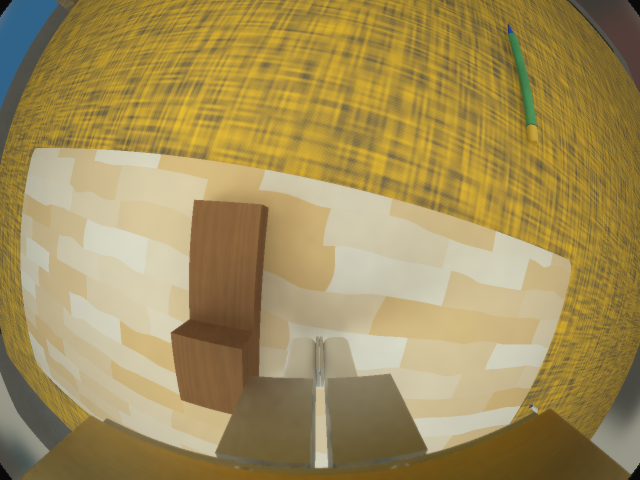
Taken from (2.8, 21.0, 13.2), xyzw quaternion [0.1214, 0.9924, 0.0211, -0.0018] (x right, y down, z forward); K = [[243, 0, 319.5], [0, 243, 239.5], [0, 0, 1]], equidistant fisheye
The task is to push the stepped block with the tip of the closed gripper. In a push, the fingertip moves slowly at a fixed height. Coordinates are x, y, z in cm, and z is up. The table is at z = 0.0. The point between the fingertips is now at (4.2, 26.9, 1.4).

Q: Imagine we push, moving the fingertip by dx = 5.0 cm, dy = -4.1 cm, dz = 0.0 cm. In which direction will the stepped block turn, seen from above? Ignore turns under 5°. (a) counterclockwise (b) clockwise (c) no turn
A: a

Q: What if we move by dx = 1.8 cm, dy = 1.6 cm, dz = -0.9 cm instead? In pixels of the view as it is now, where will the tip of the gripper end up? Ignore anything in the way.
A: (296, 366)
